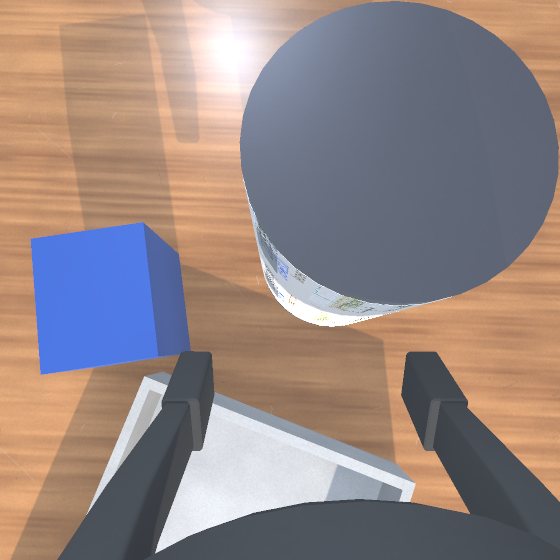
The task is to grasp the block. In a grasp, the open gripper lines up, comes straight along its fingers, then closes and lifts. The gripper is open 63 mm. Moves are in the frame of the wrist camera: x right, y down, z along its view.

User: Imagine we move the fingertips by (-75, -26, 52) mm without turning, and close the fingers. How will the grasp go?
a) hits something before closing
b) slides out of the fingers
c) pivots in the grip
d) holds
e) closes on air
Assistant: d
